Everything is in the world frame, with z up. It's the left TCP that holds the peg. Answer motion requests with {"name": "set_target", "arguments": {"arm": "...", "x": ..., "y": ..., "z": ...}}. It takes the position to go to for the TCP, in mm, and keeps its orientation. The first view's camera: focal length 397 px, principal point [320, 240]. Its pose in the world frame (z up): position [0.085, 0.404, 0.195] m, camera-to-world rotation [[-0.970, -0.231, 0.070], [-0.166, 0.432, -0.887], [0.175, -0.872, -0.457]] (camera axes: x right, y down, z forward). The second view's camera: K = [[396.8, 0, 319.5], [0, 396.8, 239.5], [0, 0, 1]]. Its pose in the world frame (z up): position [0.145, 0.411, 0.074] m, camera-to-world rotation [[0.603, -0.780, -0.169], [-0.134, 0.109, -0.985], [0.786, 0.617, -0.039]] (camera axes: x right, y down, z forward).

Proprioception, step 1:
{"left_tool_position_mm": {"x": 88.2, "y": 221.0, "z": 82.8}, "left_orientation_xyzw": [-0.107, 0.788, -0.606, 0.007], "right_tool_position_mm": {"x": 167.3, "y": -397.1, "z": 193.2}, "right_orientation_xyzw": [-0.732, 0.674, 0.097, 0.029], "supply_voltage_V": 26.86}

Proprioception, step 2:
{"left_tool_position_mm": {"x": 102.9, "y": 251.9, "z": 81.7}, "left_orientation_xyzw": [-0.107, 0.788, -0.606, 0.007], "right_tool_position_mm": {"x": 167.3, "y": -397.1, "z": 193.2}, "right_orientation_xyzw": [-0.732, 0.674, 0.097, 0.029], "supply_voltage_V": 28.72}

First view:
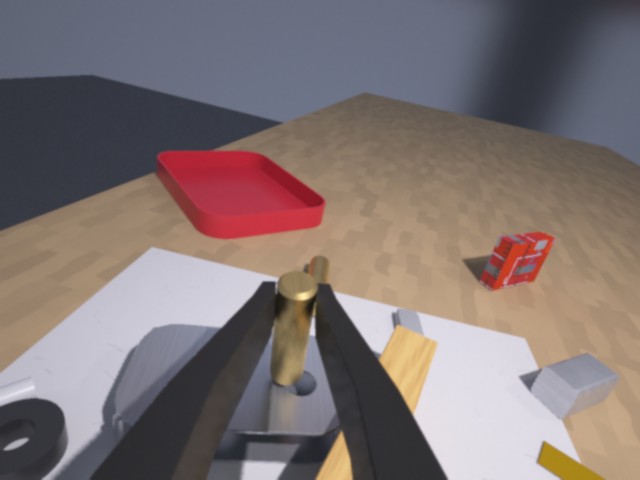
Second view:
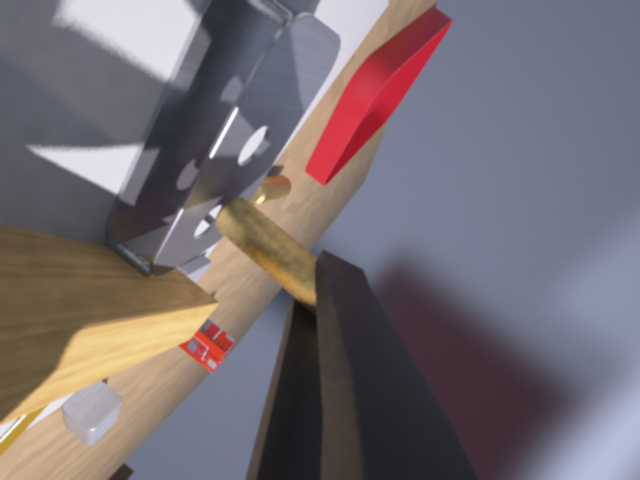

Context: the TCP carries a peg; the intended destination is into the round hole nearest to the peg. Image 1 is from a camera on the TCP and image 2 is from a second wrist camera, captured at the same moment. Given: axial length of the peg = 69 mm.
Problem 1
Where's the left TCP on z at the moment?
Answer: 81.7 mm
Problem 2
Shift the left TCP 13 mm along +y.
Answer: {"name": "set_target", "arguments": {"arm": "left", "x": 102.9, "y": 264.9, "z": 81.7}}
